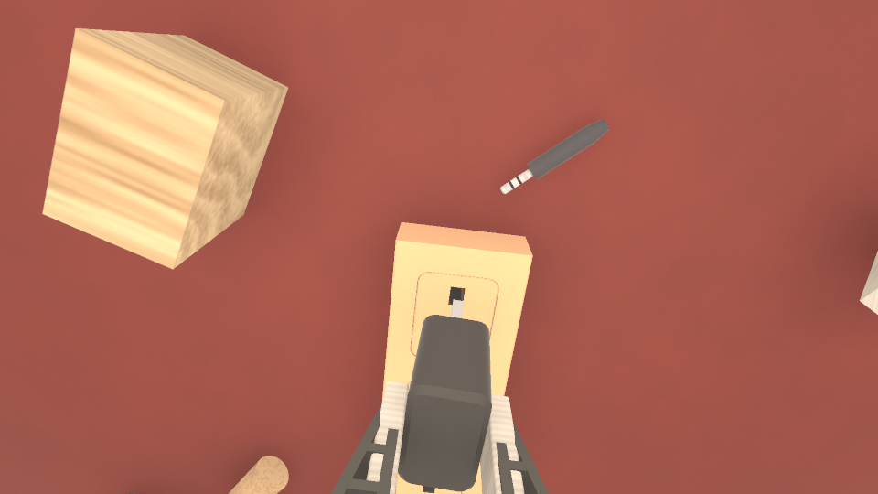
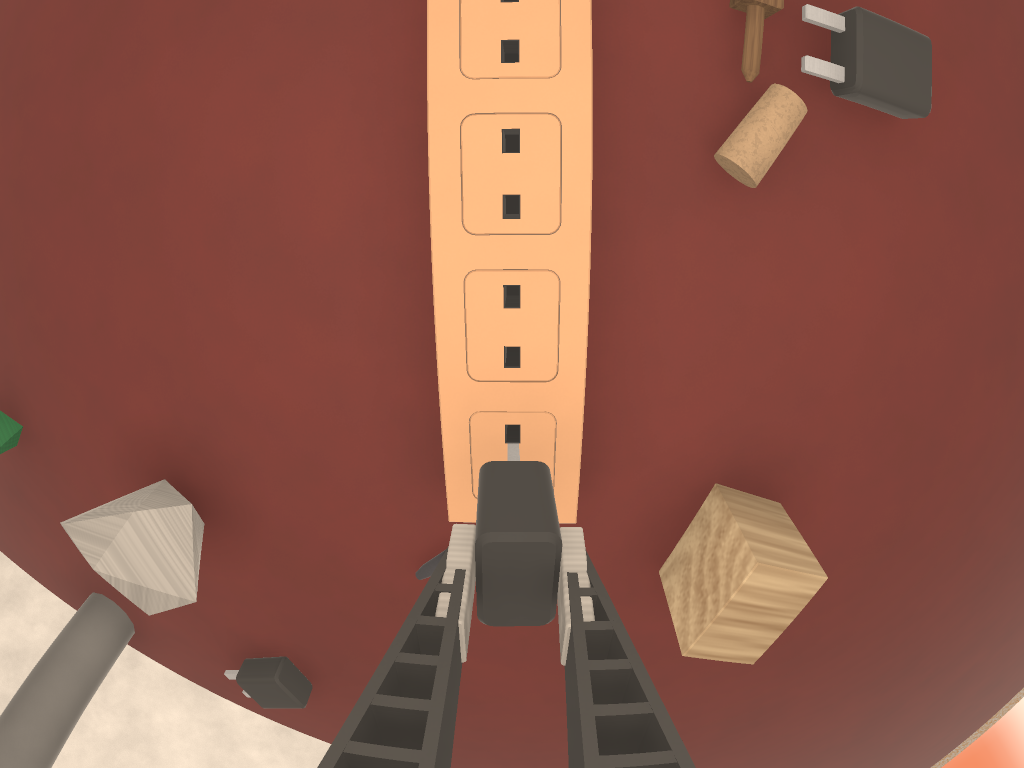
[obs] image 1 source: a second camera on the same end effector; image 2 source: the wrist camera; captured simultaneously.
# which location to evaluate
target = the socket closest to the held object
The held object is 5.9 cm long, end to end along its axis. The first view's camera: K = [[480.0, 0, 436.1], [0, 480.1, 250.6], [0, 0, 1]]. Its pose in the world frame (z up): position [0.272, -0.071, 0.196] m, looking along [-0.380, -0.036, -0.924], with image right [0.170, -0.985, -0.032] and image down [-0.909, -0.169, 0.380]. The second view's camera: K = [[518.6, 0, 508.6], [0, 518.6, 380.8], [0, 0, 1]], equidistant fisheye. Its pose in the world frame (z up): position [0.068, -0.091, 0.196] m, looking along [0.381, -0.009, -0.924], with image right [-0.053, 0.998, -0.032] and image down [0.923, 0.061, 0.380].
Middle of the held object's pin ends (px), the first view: (453, 330)
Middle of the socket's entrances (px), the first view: (453, 319)
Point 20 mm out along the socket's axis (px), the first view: (453, 347)
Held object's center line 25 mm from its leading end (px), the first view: (449, 369)
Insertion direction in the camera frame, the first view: [0.03, -0.38, 0.92]
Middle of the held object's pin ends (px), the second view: (512, 476)
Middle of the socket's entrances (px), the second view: (512, 458)
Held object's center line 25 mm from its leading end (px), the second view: (514, 515)
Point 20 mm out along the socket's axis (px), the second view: (511, 487)
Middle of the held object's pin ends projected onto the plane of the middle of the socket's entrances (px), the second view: (513, 461)
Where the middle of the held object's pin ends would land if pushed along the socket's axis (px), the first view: (453, 317)

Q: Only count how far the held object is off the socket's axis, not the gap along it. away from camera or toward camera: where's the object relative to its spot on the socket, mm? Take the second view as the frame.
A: away from camera, 1.1 mm

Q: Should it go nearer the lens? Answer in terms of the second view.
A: Yes

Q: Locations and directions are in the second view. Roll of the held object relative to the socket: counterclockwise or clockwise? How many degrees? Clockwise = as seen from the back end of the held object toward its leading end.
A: Clockwise, 1.2 degrees

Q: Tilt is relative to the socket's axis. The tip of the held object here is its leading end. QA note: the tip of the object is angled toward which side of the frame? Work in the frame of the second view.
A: Left

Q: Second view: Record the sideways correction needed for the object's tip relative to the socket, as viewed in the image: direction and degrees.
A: Right, 2.8°
